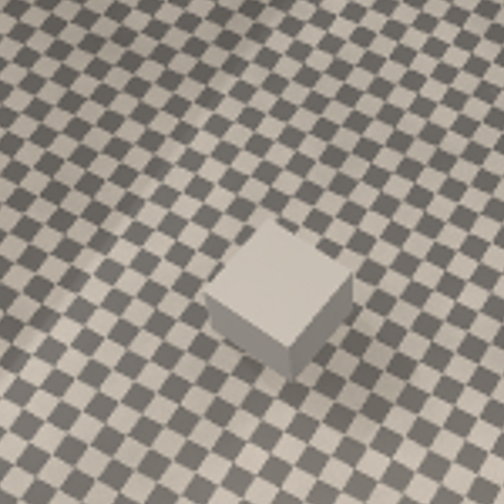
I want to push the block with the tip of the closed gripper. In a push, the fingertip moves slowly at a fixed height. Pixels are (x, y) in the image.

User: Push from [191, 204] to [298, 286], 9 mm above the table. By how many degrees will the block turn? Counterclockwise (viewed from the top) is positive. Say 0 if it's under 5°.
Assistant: -33

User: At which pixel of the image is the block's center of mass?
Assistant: [280, 300]

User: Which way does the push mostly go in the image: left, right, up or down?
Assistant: right
